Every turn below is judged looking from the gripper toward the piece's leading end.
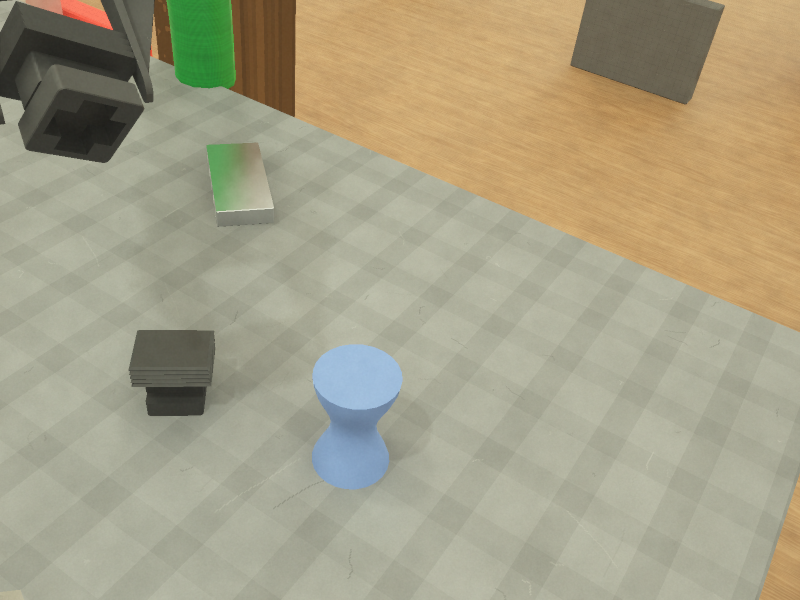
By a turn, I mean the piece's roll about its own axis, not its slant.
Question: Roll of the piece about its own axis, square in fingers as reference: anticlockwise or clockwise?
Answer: Anticlockwise

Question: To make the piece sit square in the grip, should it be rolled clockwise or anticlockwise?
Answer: Clockwise
